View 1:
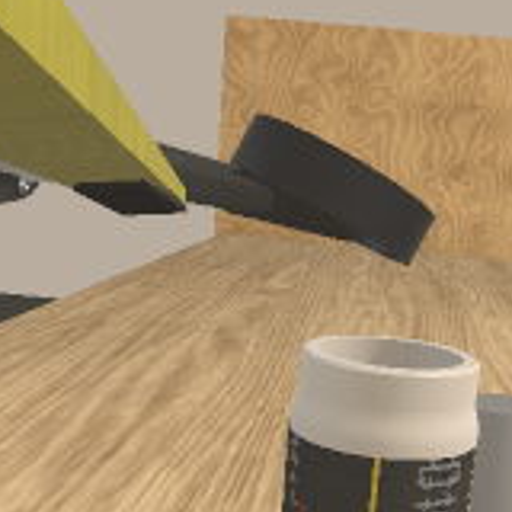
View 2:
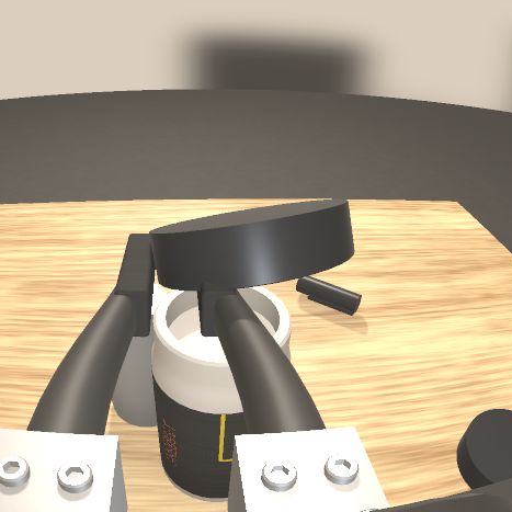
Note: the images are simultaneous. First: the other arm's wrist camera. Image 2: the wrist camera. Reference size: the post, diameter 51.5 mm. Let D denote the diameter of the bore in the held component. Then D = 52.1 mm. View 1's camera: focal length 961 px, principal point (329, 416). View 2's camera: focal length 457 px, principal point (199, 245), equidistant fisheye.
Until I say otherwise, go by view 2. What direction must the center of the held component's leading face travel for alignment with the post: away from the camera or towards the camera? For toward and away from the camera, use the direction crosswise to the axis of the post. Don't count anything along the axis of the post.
away

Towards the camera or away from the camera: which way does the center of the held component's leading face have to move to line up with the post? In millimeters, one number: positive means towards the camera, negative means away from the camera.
-22

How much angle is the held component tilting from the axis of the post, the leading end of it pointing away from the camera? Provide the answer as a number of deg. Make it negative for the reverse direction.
-23

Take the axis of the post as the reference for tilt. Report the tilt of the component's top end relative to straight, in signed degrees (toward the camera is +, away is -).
-23°

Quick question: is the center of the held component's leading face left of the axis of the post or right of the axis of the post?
right

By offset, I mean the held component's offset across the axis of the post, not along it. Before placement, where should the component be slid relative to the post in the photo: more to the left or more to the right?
It should be slid more to the left.

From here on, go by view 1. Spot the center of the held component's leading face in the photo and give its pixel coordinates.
(319, 215)

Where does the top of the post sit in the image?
(390, 352)

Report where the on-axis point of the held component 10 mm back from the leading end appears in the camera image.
(337, 182)

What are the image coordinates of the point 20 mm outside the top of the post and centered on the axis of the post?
(398, 283)

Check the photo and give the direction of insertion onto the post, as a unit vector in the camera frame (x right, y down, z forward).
[-0.09, 0.96, 0.26]

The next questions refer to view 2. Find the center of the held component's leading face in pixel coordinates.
(256, 264)

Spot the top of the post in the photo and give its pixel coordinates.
(222, 315)

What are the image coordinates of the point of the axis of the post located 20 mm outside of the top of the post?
(224, 270)

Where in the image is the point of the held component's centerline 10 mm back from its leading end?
(250, 229)

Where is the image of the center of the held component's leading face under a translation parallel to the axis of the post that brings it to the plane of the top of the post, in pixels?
(247, 358)

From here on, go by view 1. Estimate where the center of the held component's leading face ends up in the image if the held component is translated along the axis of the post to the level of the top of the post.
(309, 348)
